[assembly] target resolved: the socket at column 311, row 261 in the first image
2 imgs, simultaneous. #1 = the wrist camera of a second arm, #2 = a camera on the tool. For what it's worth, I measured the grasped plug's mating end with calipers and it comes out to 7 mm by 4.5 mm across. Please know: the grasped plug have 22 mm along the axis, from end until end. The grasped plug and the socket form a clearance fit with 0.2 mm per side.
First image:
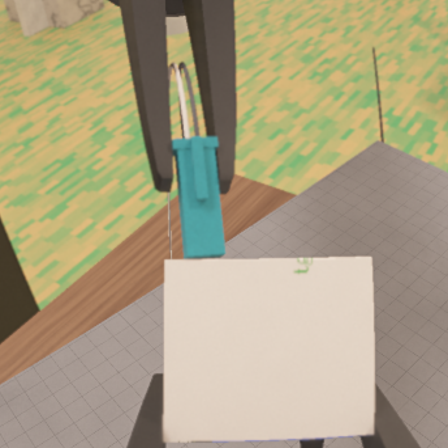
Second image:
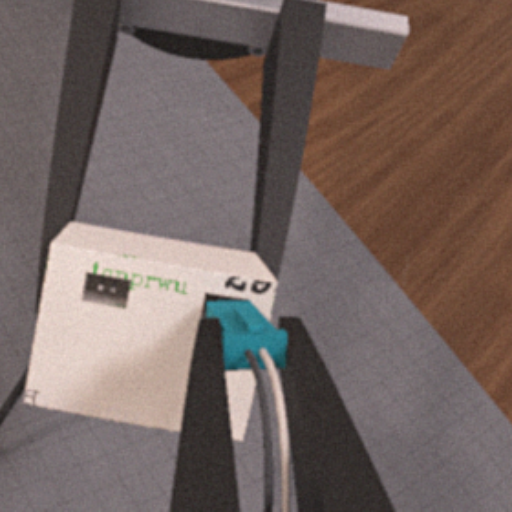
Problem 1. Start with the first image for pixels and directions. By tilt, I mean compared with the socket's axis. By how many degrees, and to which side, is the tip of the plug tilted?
5.0° to the right
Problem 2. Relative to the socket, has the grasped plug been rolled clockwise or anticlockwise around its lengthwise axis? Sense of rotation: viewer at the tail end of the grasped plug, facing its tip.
Anticlockwise
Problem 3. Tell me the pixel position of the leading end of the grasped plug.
(204,258)
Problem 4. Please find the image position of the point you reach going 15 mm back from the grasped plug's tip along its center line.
(196,178)
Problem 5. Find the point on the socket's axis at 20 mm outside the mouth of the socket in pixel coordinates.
(306,156)
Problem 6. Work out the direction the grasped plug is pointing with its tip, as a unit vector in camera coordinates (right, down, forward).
[0.08, 0.97, -0.22]
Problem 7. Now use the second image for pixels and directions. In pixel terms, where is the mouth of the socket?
(106,290)
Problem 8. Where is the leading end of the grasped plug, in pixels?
(227,314)
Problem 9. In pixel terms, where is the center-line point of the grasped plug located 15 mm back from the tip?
(245,338)
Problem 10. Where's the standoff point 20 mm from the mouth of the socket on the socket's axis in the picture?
(97,318)
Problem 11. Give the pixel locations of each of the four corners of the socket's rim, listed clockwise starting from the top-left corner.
(86,271), (131,280), (126,309), (80,300)
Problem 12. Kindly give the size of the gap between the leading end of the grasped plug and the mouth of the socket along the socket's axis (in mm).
1.0
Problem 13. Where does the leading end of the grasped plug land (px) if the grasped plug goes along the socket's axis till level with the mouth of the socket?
(227,312)
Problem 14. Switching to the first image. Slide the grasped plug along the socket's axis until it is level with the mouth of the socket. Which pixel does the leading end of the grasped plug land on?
(204,263)
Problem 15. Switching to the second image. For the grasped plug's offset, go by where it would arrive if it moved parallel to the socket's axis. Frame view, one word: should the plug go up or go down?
up
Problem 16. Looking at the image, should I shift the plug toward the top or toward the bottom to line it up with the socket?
Shift it toward the top of the image.
